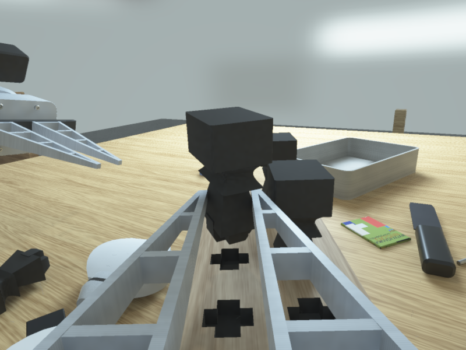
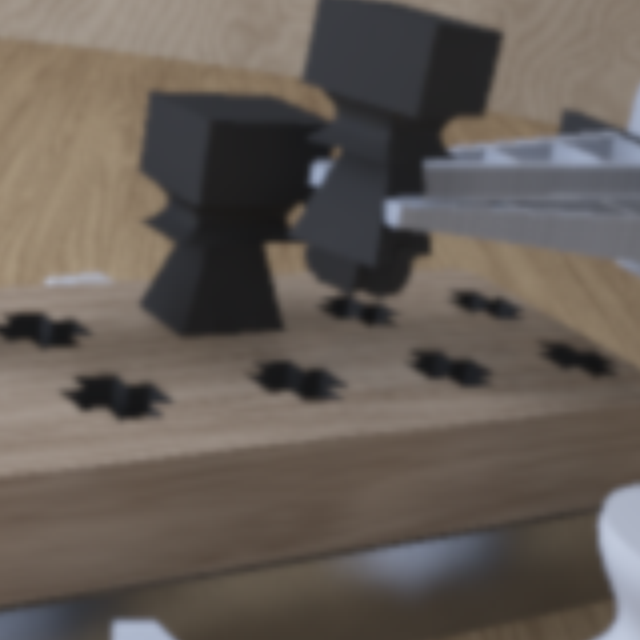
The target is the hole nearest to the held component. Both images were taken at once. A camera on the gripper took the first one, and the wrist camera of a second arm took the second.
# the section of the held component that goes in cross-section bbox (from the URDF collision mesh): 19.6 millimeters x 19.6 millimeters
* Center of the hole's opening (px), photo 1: (229, 258)
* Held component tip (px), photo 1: (230, 233)
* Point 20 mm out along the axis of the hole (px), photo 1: (228, 223)
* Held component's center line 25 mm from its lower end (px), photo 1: (228, 184)
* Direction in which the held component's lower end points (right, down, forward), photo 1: [0.02, 0.93, 0.37]
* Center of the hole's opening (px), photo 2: (297, 380)
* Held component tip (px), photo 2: (352, 283)
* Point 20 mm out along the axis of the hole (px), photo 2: (315, 286)
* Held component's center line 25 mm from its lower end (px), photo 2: (381, 163)
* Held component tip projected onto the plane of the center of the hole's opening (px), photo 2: (334, 375)
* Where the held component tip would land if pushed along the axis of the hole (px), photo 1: (231, 270)
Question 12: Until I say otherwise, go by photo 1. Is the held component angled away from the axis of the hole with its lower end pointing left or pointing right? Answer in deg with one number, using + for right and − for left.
-0.5
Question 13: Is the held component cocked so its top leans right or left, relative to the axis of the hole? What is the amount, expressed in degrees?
Right, 0.5°
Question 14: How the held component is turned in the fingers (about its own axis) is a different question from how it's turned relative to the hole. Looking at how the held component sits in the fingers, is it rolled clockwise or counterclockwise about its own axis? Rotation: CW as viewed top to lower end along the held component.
Counterclockwise
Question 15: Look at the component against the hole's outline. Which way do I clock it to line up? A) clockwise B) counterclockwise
A
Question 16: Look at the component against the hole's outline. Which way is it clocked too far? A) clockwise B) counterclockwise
B
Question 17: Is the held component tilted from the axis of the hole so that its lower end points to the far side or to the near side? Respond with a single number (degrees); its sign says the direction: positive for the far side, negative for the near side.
+3.8
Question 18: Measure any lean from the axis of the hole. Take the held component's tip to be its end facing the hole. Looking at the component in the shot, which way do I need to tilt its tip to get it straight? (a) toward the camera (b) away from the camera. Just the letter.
a
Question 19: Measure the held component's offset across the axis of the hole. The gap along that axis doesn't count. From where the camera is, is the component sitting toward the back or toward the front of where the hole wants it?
front
